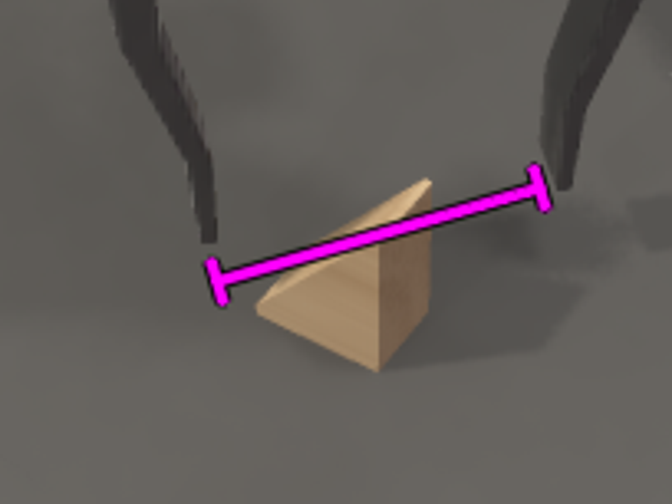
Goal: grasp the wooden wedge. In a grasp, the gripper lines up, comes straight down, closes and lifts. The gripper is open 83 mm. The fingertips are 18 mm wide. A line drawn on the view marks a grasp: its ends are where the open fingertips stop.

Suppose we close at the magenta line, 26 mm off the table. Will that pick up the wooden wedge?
Yes.
